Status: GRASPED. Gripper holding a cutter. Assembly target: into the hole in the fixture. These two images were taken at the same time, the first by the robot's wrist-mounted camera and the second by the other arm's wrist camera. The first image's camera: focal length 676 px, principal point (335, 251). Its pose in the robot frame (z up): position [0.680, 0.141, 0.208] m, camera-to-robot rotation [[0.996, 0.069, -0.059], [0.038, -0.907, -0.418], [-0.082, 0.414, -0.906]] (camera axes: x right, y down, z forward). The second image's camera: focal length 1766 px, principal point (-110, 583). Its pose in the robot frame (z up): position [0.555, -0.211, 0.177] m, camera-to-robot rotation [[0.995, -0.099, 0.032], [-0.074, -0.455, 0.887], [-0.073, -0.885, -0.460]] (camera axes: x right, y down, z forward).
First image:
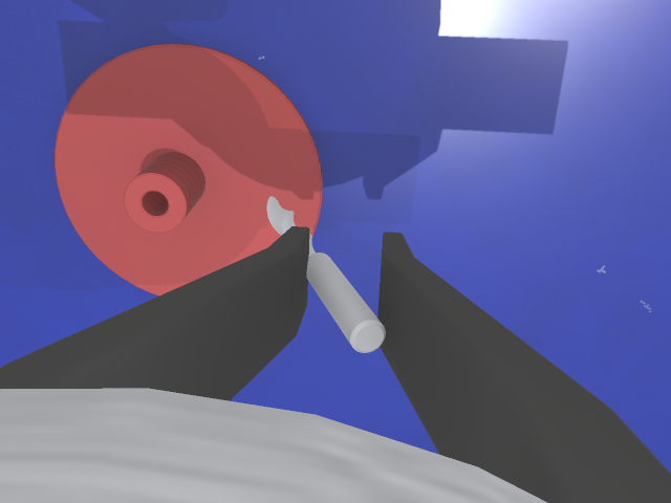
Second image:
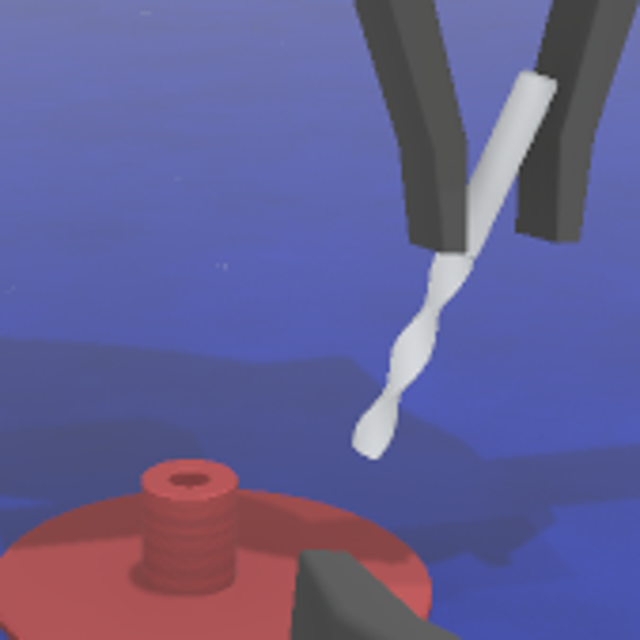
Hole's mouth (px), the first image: (154, 204)
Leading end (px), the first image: (274, 207)
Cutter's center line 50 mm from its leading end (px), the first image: (333, 288)
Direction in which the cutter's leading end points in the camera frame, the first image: [-0.31, -0.38, 0.87]
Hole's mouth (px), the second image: (189, 477)
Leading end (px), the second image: (364, 452)
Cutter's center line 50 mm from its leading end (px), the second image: (487, 190)
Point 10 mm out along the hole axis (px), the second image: (189, 426)
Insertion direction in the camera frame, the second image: [0.07, 0.88, 0.46]
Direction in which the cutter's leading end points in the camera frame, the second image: [-0.31, 0.87, 0.38]
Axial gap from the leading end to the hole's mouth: 0.8 mm
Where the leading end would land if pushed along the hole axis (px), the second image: (364, 456)
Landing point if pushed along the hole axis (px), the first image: (275, 206)

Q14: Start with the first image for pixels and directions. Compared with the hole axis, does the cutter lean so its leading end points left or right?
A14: Left

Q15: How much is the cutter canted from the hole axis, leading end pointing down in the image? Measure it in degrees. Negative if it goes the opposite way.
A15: 1.1

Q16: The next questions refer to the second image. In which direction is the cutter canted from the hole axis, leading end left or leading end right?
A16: Left

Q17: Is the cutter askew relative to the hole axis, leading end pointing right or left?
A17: Left
